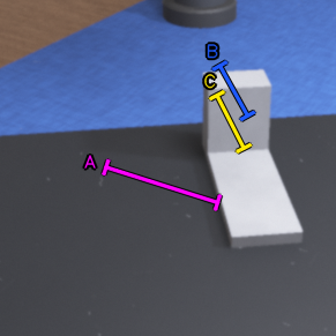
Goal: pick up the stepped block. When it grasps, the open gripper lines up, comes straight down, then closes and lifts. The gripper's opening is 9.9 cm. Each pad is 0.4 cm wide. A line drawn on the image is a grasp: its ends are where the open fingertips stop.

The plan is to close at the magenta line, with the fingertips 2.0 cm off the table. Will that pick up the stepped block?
No.
